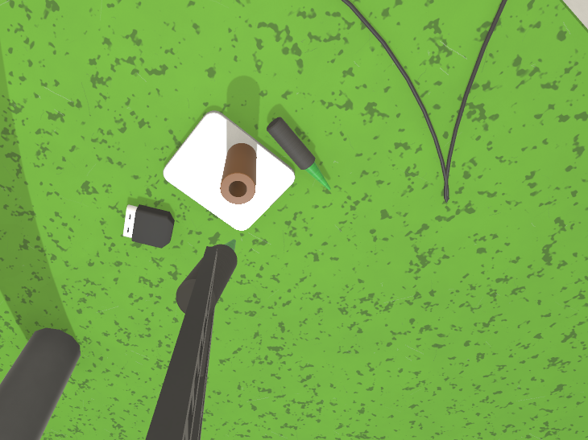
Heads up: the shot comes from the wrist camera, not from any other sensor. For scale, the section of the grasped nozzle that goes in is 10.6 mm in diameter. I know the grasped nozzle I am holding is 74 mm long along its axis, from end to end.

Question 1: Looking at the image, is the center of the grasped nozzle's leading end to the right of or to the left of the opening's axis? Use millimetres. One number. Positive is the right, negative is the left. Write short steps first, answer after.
Tip at (233, 241), opening at (237, 189)
Gap along the axis ≈ 66.5 mm
Pushed straight in, it lands at (240, 185)
Its miss has a component of 1.9 px to the right
Scale that way ≈ 1.47 px/mm
Offset = 1.9 / 1.47 = 1.3 mm
Answer: +1.3
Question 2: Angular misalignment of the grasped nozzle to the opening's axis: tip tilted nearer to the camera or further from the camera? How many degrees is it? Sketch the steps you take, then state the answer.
Tip at (233, 241)
30 mm back along its center line: (221, 259)
If it were straight, that would be at (229, 277)
The difference has a component of 14.6 px nearer to the camera
At about 1.73 px/mm, that's 14.6 / 1.73 = 8.4 mm
Its back end leans asin(8.4 / 30) = 16° that way, so its tip points further from the camera
Answer: further, 16°
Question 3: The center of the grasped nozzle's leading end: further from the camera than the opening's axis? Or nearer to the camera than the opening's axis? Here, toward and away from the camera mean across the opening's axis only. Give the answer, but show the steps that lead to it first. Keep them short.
Tip at (233, 241), opening at (237, 189)
Gap along the axis ≈ 66.5 mm
Pushed straight in, it lands at (240, 185)
Its miss has a component of 3.6 px nearer to the camera
Scale that way ≈ 1.32 px/mm
Offset = 3.6 / 1.32 = 2.7 mm
Answer: nearer
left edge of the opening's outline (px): (228, 188)
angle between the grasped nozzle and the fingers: 19°
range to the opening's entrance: 27.1 cm
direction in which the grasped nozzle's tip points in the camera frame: [0.21, -0.18, 0.96]
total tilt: 19°
